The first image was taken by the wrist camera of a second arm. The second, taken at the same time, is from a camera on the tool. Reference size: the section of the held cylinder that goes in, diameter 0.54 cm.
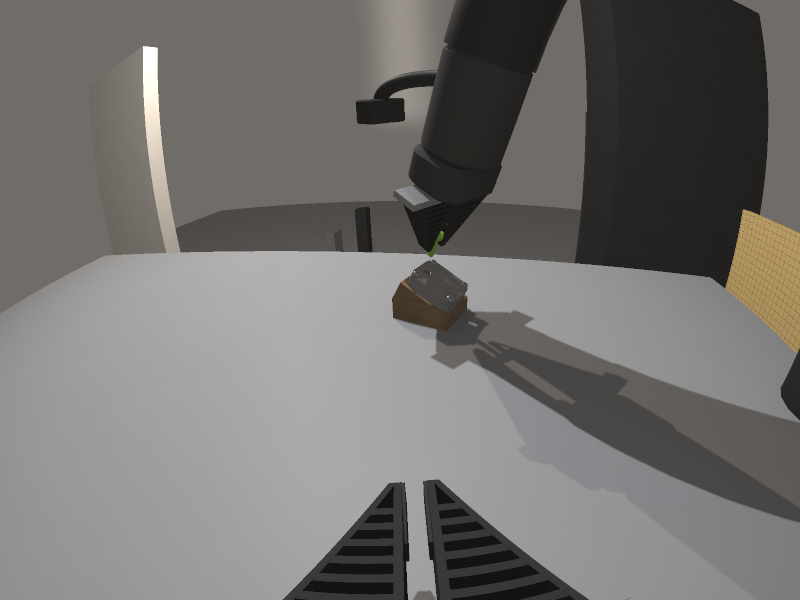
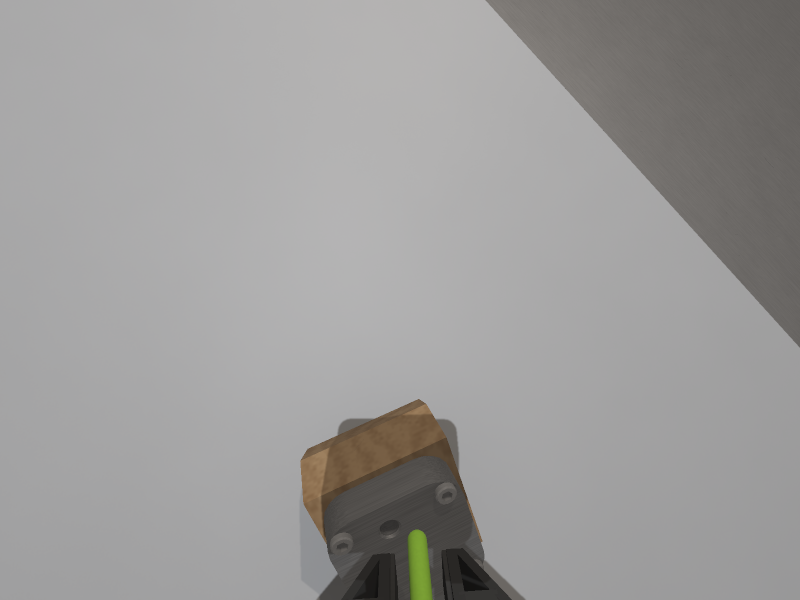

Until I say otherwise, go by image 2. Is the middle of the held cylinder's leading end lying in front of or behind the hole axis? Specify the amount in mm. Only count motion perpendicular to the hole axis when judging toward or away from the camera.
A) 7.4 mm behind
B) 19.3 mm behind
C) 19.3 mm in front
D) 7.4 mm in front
D

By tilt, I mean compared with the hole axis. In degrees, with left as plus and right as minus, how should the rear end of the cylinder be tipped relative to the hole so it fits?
-13.4°

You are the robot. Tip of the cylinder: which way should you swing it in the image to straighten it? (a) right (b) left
b

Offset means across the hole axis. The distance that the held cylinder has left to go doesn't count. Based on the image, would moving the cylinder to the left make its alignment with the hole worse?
No

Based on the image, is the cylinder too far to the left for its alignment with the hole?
No

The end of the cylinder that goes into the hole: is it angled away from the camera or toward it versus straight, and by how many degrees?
Away from the camera, 4.3°
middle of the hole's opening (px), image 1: (427,271)
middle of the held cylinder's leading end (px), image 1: (430,256)
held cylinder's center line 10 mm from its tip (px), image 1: (432,248)
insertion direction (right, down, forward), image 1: [-0.37, 0.70, 0.61]
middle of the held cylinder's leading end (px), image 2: (416,532)
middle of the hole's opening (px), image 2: (390,529)
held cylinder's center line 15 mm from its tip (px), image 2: (420,583)
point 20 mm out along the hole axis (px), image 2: (408,590)
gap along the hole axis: 10.9 mm
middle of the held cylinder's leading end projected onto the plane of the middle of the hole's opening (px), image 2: (405,503)
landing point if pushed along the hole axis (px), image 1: (425,265)
